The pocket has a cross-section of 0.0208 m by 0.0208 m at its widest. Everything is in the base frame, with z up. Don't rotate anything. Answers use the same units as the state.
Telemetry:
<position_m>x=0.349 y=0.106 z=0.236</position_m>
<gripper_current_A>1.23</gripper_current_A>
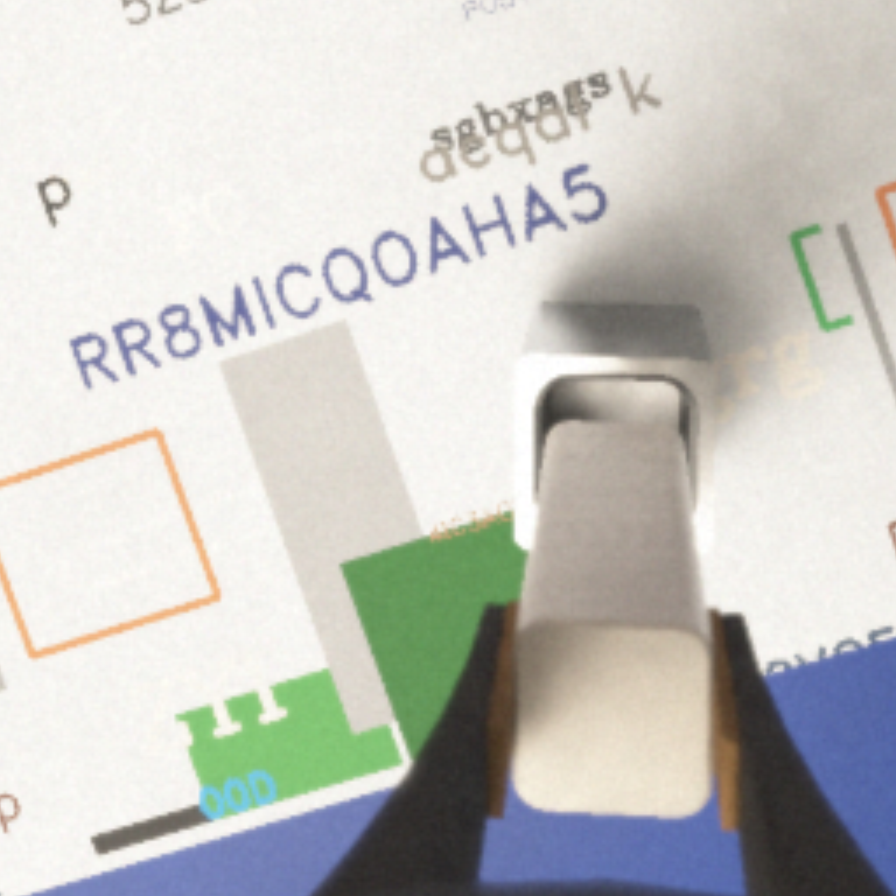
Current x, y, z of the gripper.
x=0.349 y=0.106 z=0.236
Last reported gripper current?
1.23 A
